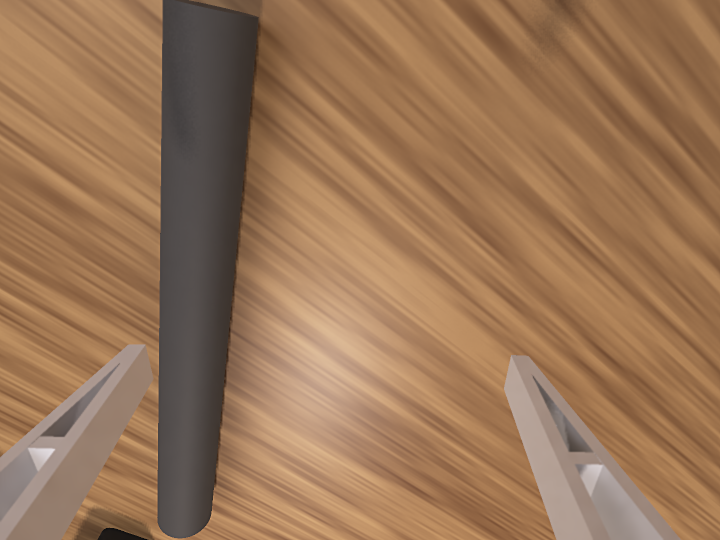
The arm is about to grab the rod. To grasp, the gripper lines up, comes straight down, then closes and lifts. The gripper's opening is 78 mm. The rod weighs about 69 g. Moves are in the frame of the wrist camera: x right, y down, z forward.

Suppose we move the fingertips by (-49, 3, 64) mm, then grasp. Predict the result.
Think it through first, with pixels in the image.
Open fingertips: (91, 333) and (311, 340)
Their height above the table: 6 mm
Way in: clear.
The fingers overlap it by 16 mm from their tips.
Width at the pads: 23 mm
Once gripped, the pads press on it about 10° from head-on.
Weight: about 69 g
Center of mass: (194, 331), 6 mm horizontally from the middle of where it's gripped
The pads can hold that.
Answer: It's held firmly, and lifts cleanly.
